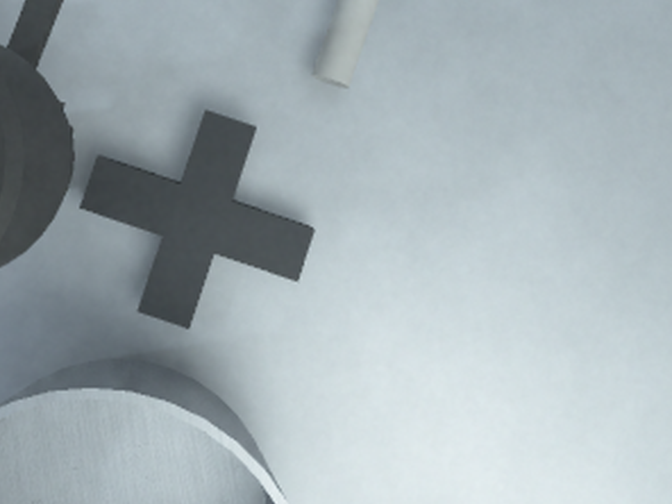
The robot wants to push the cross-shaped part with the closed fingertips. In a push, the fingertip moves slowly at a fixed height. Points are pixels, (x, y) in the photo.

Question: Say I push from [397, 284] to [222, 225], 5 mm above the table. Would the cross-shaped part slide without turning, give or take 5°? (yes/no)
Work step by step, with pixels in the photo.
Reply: In the photo, it goes mostly left.
The center of mass is at [197, 217].
The push's line passes through the center of mass.
Pushing left, through the center of mass, slides it with almost no turn.
Answer: yes
